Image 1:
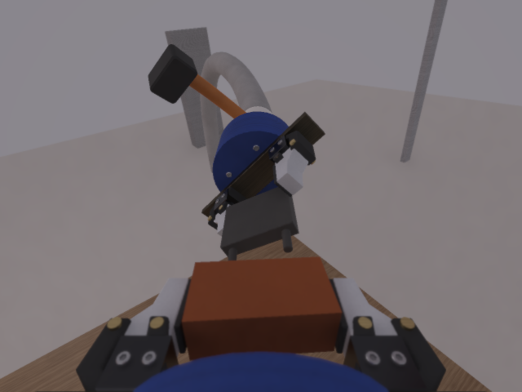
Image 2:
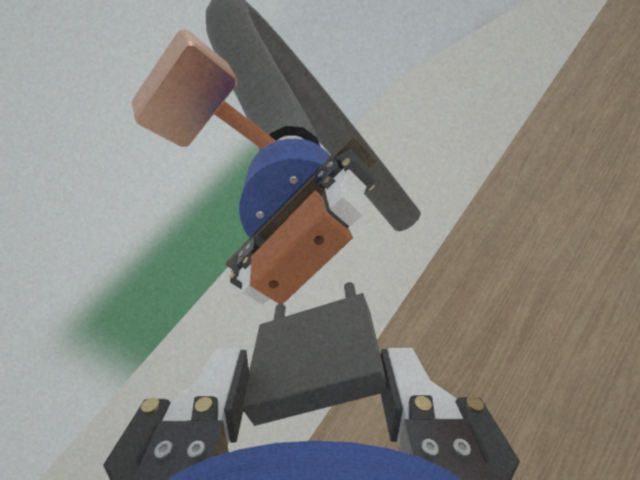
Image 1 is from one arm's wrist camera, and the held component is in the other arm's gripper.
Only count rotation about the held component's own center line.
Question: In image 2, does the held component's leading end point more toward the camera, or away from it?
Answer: Away

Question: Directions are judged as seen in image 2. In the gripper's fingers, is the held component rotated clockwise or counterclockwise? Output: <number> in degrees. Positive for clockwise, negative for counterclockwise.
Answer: -20.8

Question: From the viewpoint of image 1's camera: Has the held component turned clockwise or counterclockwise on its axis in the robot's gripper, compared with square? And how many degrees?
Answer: Clockwise, 20.8 degrees

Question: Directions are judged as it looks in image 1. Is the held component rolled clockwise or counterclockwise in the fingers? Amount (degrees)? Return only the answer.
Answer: Clockwise, 20.8 degrees
